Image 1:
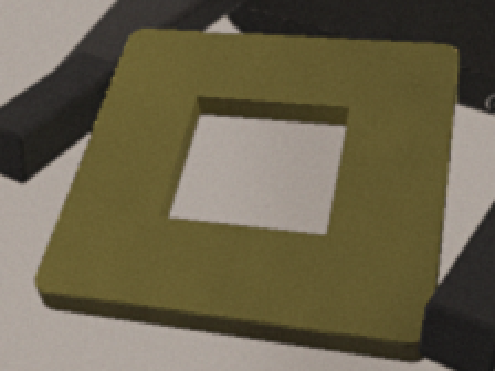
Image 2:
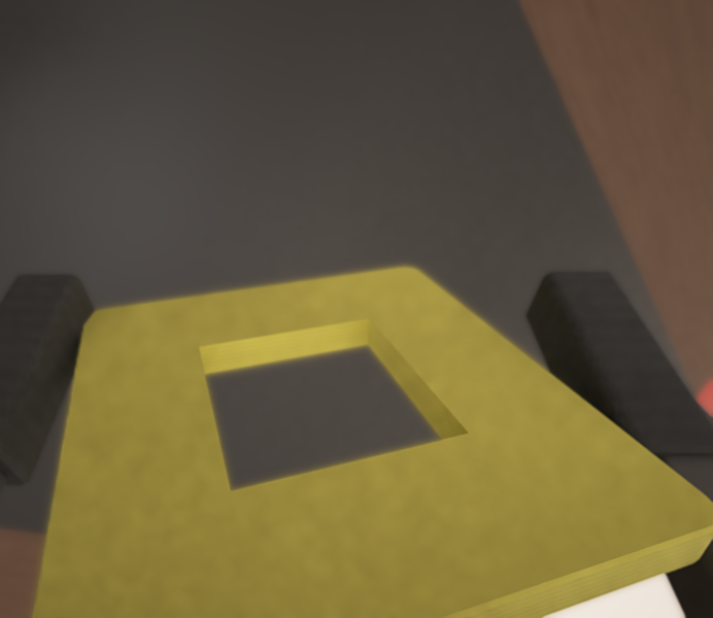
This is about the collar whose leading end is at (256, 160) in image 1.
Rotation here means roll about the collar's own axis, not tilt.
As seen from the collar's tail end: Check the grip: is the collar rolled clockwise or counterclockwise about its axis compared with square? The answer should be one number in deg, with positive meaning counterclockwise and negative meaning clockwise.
-18
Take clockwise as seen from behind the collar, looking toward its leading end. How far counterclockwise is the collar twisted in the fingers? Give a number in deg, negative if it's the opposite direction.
-18
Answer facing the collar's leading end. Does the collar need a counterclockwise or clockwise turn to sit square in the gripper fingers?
clockwise
